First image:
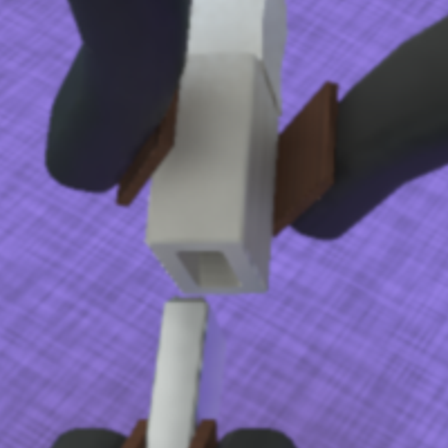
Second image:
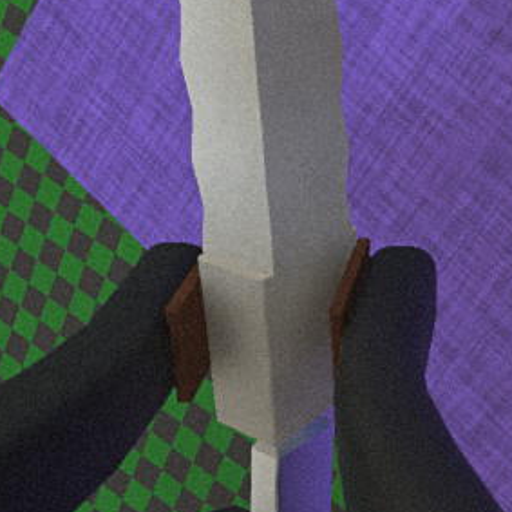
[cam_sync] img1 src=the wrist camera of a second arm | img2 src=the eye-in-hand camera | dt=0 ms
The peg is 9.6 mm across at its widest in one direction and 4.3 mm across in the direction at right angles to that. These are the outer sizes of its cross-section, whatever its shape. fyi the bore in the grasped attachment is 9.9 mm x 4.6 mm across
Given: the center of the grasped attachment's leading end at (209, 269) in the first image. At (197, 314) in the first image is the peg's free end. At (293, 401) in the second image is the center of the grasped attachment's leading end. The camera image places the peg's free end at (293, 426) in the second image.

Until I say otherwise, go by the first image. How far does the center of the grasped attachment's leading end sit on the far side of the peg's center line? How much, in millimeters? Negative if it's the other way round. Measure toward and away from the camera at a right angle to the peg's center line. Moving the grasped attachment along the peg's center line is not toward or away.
-2
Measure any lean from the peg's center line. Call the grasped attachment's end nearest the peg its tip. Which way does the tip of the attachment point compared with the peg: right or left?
Right
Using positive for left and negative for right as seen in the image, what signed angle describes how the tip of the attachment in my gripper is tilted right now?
-2°
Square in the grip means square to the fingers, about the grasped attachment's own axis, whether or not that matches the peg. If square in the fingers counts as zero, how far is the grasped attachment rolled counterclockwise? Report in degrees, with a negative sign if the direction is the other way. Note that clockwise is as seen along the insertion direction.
-31
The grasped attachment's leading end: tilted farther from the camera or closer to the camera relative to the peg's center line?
farther
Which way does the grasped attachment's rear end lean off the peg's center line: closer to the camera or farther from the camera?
closer
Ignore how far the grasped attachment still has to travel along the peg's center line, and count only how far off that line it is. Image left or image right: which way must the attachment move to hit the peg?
Image left
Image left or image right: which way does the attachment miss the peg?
Image right
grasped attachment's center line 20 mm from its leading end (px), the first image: (224, 91)
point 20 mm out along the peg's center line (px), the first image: (218, 144)
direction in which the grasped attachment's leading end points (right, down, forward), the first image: [0.00, 0.93, -0.36]
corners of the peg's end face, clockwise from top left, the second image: (257, 438), (308, 407), (328, 415), (278, 447)
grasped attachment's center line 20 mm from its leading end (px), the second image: (280, 243)
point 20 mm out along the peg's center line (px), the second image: (297, 266)
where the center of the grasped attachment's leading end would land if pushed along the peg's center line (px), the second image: (292, 434)
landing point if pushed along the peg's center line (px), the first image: (205, 308)
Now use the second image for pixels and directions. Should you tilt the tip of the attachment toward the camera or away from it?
toward
